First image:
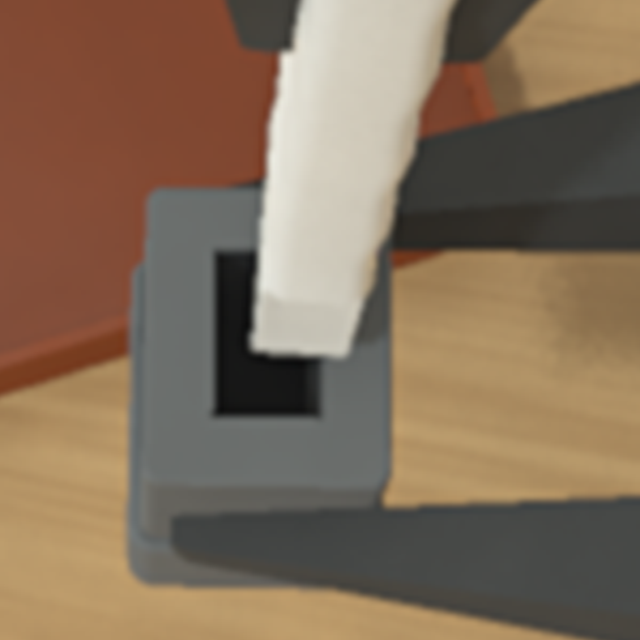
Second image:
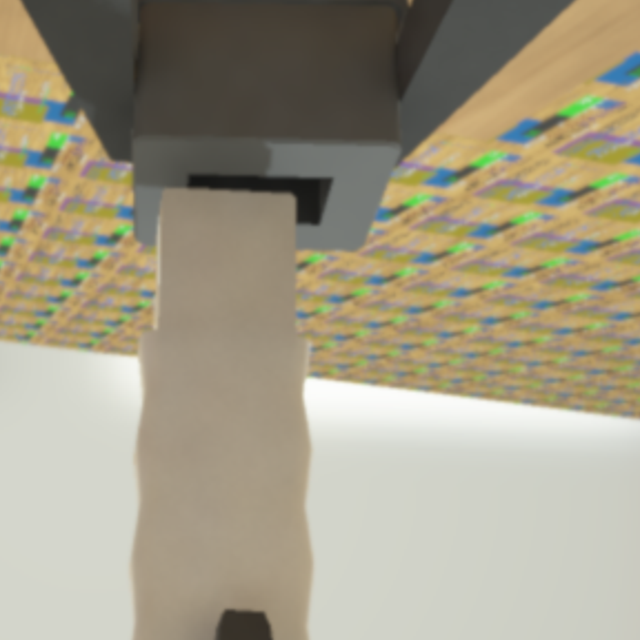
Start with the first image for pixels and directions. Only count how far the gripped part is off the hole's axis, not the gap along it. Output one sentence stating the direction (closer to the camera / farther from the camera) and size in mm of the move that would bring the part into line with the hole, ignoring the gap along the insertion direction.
Move it 5 mm closer to the camera.

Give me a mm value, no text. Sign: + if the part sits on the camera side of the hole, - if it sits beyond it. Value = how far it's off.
-5

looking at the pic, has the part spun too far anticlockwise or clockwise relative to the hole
clockwise

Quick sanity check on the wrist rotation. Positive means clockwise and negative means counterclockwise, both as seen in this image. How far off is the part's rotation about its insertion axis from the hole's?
3.5°

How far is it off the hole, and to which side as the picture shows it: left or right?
2 mm to the right
